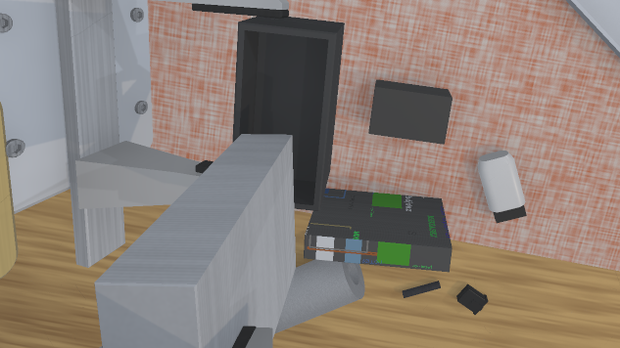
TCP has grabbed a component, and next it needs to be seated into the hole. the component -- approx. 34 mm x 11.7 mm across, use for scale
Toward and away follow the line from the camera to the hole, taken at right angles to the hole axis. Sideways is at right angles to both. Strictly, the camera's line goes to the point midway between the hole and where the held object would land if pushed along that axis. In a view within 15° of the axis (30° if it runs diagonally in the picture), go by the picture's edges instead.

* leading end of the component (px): (269, 202)
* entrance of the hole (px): (280, 121)
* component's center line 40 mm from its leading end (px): (196, 337)
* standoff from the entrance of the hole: 2 mm
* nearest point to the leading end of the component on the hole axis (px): (278, 124)
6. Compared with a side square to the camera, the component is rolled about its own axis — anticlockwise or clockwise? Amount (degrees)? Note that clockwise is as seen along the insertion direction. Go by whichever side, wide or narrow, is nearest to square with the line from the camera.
anticlockwise, 28°
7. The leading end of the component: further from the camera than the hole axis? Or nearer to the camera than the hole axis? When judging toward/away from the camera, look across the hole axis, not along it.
further
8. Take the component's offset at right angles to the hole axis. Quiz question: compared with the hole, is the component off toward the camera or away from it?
Away from it
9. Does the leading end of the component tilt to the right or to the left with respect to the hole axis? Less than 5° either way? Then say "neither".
neither
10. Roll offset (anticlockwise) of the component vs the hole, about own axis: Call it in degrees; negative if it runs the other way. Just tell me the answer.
6
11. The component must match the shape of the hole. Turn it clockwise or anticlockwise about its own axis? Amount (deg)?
clockwise, 6°
